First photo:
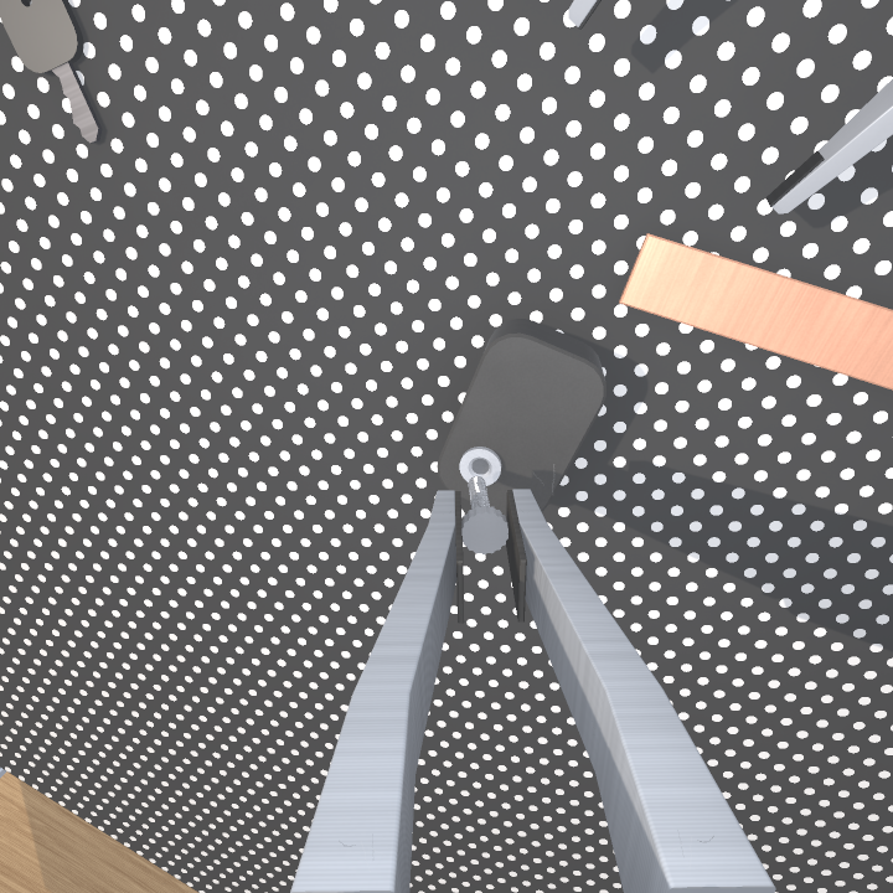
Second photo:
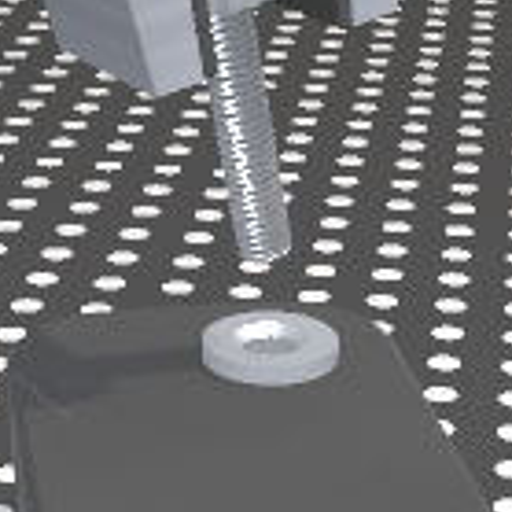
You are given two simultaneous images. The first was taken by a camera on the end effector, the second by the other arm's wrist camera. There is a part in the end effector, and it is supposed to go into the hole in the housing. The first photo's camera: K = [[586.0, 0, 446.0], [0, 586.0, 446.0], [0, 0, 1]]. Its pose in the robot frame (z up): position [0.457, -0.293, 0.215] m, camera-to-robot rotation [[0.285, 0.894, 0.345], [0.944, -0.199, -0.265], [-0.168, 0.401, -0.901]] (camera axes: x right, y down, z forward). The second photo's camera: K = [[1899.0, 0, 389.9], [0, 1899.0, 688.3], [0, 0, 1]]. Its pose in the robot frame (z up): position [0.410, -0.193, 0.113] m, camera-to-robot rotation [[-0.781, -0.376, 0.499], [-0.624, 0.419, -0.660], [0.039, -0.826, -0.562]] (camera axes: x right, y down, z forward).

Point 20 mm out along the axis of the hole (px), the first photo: (473, 494)
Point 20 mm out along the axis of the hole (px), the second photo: (271, 160)
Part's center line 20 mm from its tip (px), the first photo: (481, 512)
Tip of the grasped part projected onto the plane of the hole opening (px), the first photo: (480, 470)
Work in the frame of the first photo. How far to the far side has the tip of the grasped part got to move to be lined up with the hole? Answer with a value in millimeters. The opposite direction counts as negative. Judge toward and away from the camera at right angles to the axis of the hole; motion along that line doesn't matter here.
-1.0
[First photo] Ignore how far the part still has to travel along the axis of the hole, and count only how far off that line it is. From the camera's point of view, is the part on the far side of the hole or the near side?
The far side
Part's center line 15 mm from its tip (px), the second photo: (242, 118)
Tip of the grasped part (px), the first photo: (476, 483)
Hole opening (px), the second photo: (270, 338)
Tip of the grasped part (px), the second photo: (265, 250)
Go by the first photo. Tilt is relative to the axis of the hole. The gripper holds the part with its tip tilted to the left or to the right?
The tip is tilted to the left.
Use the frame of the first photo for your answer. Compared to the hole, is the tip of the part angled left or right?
Left.
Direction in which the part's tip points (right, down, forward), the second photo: [0.12, 0.75, 0.65]
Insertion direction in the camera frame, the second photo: [-0.04, 0.83, 0.56]
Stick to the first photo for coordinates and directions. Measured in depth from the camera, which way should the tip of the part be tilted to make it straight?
Toward the camera
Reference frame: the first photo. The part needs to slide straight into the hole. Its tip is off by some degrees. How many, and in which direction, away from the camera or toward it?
3 degrees, away from the camera.
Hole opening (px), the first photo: (480, 468)
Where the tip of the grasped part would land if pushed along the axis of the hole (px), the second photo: (265, 335)
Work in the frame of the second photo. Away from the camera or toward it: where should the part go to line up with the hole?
Toward it
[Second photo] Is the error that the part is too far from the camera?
Yes
